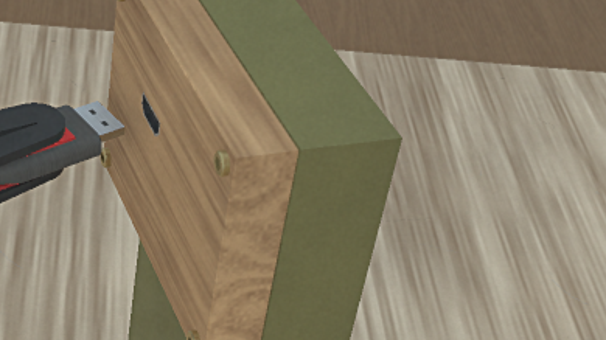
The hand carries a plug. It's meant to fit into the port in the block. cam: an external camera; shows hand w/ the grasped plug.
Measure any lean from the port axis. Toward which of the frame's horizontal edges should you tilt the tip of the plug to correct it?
Toward the bottom edge

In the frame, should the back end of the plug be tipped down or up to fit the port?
up

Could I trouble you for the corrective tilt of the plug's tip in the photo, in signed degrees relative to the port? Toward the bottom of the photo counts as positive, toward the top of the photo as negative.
+12°

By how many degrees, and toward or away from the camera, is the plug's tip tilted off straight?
12 degrees, away from the camera.

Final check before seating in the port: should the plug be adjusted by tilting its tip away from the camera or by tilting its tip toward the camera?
It should be adjusted by tilting its tip 12° toward the camera.
